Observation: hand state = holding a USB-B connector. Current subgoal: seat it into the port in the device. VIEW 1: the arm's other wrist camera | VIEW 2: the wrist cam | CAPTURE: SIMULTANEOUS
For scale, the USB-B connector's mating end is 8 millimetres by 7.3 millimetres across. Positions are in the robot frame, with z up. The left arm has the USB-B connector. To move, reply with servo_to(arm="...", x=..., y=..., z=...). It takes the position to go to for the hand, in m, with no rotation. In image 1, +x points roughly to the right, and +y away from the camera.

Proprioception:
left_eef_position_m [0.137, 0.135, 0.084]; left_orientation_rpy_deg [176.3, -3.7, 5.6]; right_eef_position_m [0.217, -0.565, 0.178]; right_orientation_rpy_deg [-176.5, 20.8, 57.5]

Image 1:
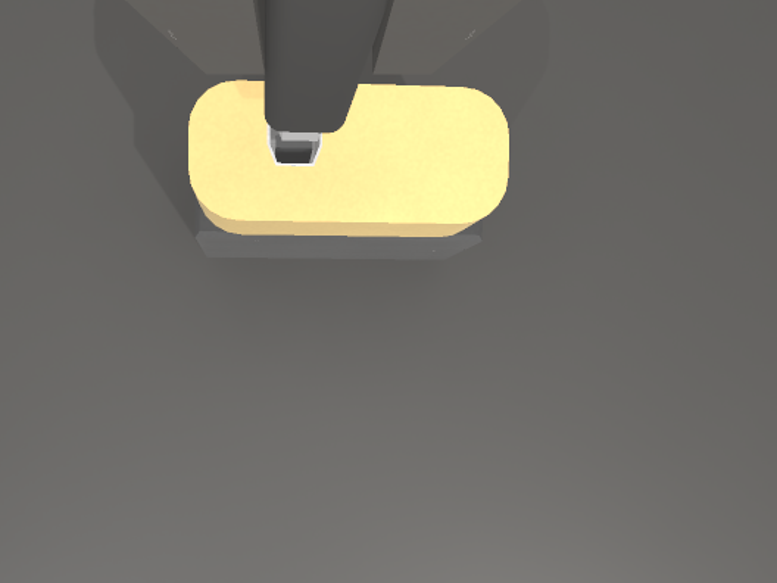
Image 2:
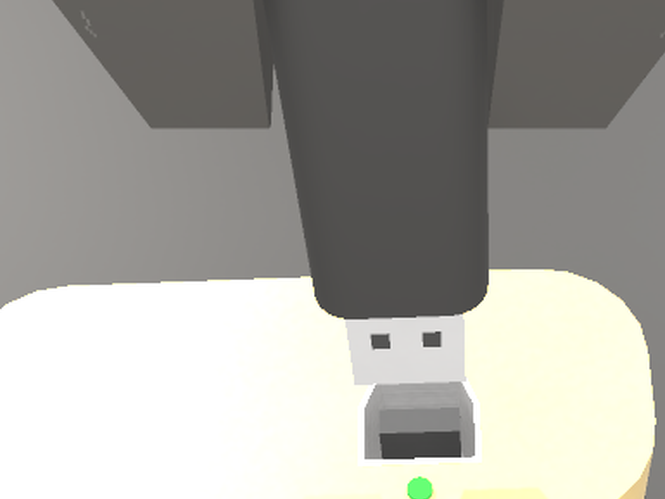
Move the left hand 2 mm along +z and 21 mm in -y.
servo_to(arm="left", x=0.137, y=0.114, z=0.086)
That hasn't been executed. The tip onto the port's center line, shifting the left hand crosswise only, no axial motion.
servo_to(arm="left", x=0.137, y=0.135, z=0.084)
